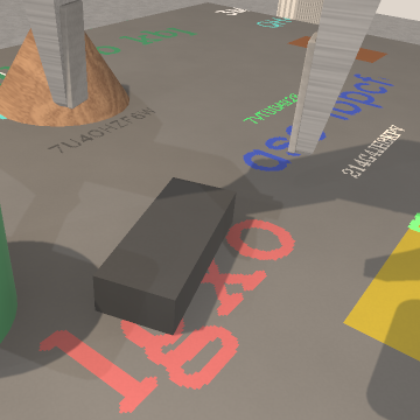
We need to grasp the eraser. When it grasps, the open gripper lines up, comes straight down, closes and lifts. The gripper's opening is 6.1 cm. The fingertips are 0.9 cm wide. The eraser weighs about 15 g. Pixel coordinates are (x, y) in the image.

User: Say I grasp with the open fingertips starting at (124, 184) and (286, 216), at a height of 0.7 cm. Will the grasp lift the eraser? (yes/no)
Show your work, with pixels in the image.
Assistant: Way in: clear.
The fingers overlap it by 0.6 cm from their tips.
Width at the pads: 2.3 cm
Once gripped, the pads press on it head-on.
Weight: about 15 g
Center of mass: (173, 244), 2.8 cm horizontally from the middle of where it's gripped
The pads can hold that.
Answer: yes
